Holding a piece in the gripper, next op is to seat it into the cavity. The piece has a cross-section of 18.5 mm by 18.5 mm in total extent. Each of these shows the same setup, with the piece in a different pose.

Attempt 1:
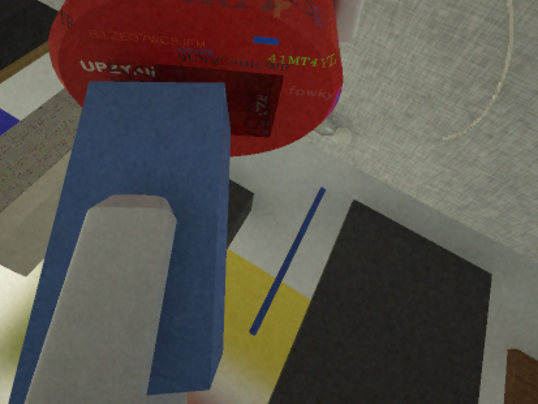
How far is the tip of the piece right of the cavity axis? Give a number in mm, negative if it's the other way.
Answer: -7.8
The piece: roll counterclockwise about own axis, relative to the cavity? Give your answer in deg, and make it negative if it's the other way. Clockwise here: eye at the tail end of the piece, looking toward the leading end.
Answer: +4
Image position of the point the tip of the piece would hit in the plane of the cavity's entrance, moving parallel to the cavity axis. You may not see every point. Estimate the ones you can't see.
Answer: (173, 99)

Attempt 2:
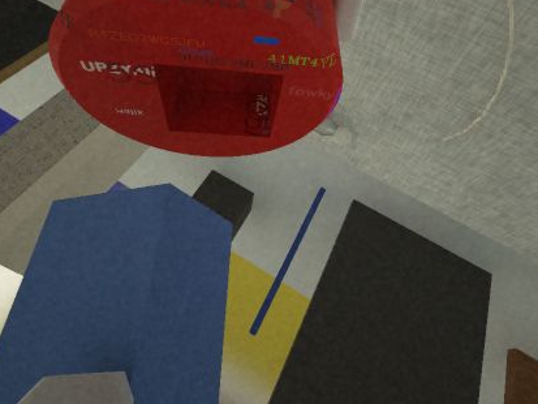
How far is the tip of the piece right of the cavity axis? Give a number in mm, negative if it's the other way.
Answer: -7.8
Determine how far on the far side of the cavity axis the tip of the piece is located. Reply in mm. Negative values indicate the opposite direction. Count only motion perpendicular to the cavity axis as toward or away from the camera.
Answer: +6.3
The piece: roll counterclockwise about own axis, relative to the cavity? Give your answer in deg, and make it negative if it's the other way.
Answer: +26
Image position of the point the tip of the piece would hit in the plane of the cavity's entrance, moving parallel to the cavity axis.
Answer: (172, 118)

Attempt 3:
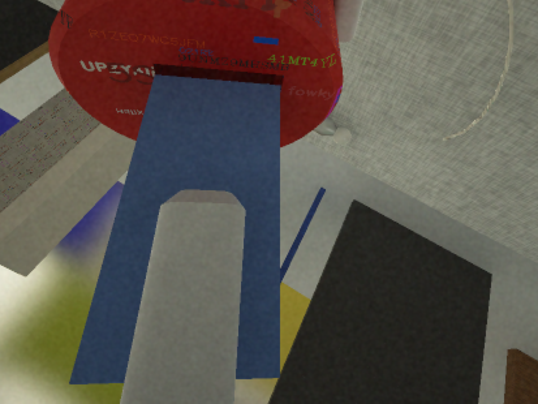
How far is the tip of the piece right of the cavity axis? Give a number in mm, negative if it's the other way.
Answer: 0.0
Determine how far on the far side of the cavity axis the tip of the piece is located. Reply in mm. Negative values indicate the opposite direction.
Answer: 0.0
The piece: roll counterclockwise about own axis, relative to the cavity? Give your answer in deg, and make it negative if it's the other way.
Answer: 0
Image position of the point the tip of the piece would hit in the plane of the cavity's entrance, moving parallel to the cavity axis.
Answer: (220, 106)

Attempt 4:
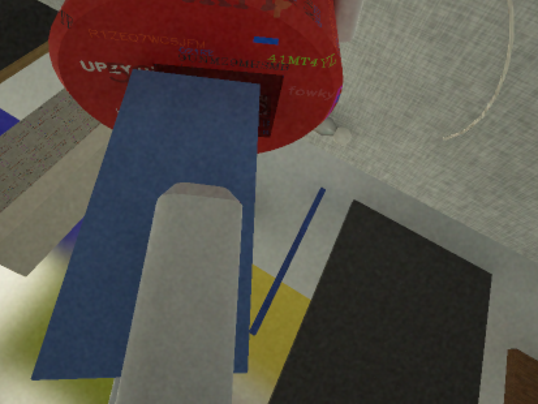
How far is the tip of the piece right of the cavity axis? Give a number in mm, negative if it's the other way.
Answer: -3.6
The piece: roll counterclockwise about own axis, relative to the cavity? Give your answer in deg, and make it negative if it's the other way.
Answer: -3
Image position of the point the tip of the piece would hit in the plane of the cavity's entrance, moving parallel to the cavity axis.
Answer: (199, 104)

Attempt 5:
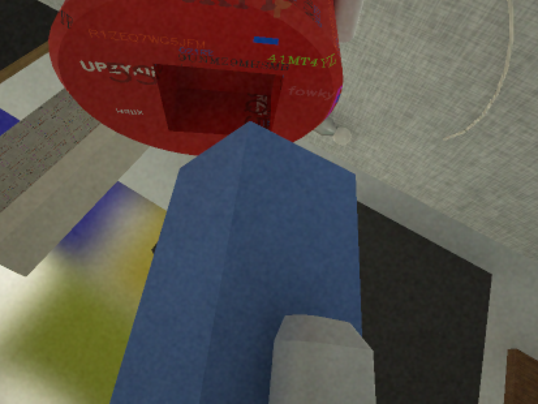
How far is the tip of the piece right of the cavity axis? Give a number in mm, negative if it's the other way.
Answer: +7.9
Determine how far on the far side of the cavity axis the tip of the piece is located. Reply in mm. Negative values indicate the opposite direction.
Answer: -3.3
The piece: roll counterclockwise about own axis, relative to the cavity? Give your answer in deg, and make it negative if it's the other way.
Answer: -31
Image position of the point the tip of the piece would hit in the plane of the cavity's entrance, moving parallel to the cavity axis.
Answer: (267, 98)

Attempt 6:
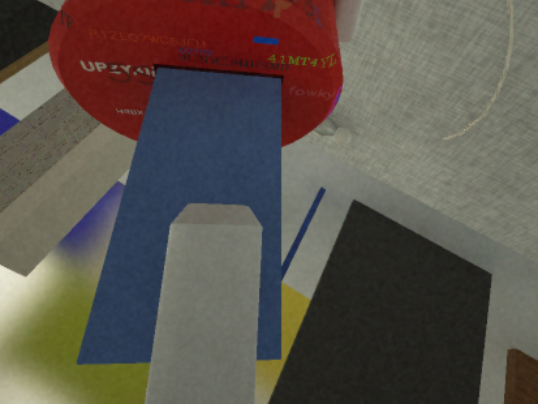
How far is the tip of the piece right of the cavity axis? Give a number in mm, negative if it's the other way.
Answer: +0.1
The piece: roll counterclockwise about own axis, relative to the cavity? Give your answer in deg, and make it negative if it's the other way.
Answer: 0
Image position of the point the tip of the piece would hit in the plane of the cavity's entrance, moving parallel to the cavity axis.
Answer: (221, 106)
